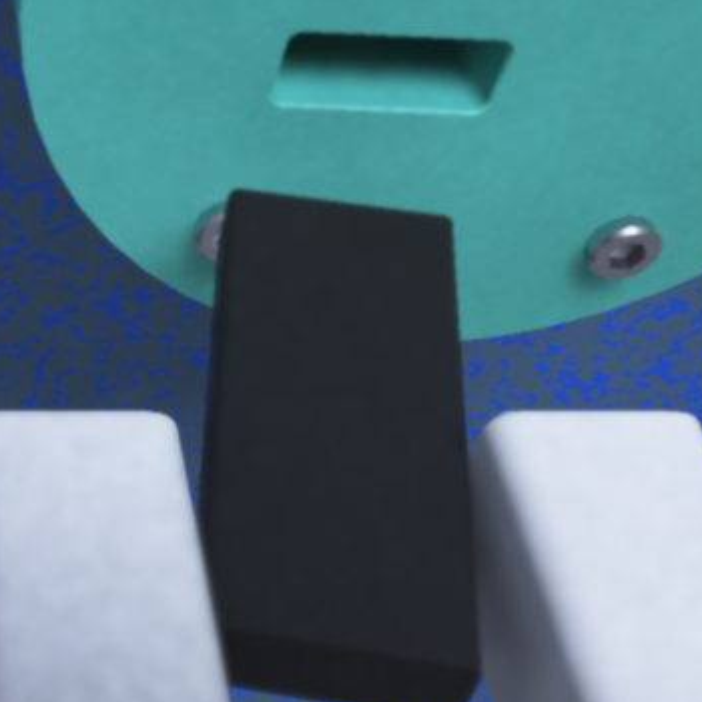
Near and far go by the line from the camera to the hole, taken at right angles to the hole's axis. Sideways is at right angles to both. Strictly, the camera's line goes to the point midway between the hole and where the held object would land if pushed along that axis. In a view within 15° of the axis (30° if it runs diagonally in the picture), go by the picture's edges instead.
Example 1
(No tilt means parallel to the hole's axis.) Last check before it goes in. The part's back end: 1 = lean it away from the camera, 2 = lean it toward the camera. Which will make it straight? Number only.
1
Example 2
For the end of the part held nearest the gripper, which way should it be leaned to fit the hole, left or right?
right
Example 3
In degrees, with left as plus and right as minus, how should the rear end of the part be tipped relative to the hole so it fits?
-10°
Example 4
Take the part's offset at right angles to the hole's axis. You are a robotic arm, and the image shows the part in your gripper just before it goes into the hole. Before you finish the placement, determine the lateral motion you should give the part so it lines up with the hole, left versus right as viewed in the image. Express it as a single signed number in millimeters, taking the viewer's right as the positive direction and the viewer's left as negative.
+7.4 mm
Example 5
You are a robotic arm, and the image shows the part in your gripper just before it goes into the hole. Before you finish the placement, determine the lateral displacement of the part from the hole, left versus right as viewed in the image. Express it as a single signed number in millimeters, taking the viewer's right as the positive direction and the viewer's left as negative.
-7.4 mm
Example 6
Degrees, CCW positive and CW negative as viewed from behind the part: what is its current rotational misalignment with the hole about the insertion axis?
3°
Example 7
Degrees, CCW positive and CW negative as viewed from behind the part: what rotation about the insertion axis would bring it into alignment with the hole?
-3°
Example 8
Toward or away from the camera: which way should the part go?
Toward the camera
